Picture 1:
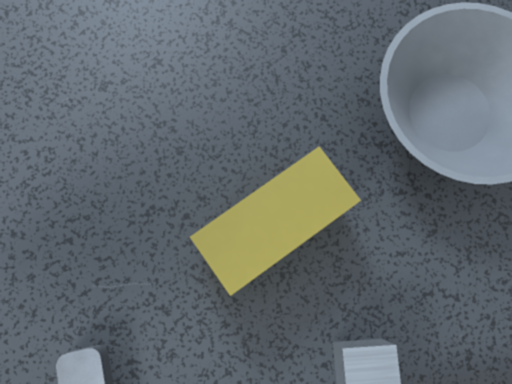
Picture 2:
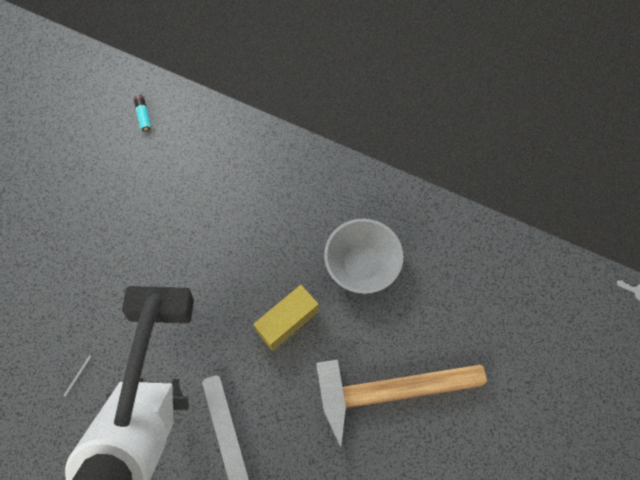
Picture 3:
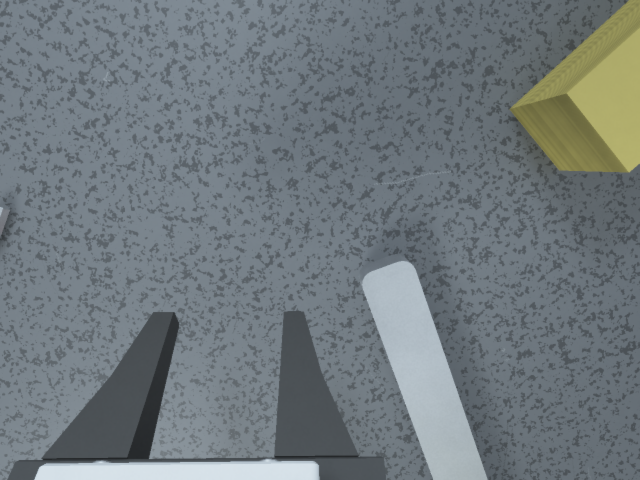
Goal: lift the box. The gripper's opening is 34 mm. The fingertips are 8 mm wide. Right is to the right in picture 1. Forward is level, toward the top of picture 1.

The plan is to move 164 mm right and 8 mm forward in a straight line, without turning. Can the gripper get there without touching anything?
Yes
